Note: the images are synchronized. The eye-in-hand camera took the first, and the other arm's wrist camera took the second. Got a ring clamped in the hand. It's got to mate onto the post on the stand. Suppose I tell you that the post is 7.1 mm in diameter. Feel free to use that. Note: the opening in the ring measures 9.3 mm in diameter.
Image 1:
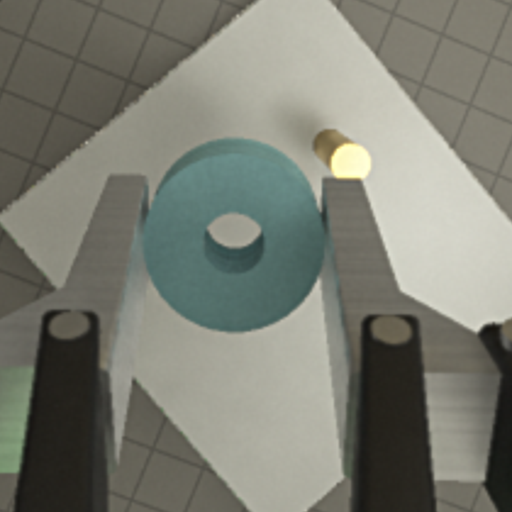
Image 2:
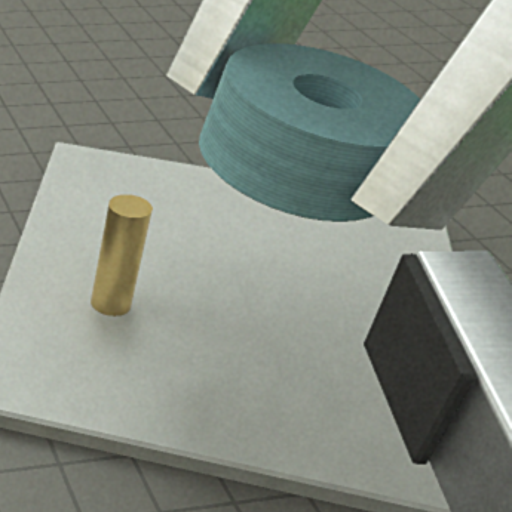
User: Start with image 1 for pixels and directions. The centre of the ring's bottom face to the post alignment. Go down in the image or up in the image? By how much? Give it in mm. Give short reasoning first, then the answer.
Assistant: Leading end at [234, 219], post at [350, 163]
Gap along the axis ≈ 17.3 mm
Pushed straight on, it lands at [227, 196]
Its miss has a component of 31.0 px down in the image
Scale that way ≈ 5.42 px/mm
Offset = 31.0 / 5.42 = 5.7 mm
Answer: up, 5.7 mm
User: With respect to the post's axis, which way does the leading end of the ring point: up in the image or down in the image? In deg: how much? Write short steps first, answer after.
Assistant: Leading end at [234, 219]
10 mm back along its center line: [234, 239]
If it were straight, that would be at [240, 236]
The difference has a component of 3.7 px down in the image
At about 6.56 px/mm, that's 3.7 / 6.56 = 0.6 mm
Its back end leans asin(0.6 / 10) = 3° that way, so its leading end points up in the image
Answer: up, 3°
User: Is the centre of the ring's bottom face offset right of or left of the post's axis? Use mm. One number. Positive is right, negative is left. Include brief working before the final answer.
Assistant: Leading end at [234, 219], post at [350, 163]
Gap along the axis ≈ 17.3 mm
Pushed straight on, it lands at [227, 196]
Its miss has a component of 123.4 px left
Scale that way ≈ 5.39 px/mm
Offset = 123.4 / 5.39 = 22.9 mm
Answer: -22.9
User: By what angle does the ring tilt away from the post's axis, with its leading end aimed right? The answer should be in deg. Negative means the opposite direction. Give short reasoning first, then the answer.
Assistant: Leading end at [234, 219]
10 mm back along its center line: [234, 239]
If it were straight, that would be at [240, 236]
The difference has a component of 6.0 px left
At about 6.57 px/mm, that's 6.0 / 6.57 = 0.9 mm
Its back end leans asin(0.9 / 10) = 5° that way, so its leading end points right
Answer: 5
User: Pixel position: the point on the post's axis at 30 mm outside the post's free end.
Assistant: [392, 200]
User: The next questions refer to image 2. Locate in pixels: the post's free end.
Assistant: [130, 205]
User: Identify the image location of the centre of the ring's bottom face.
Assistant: [293, 165]
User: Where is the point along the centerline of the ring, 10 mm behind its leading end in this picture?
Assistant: [322, 103]
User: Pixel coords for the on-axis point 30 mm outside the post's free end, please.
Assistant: [166, 30]
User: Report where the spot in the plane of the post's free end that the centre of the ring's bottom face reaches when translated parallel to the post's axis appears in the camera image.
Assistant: [262, 264]
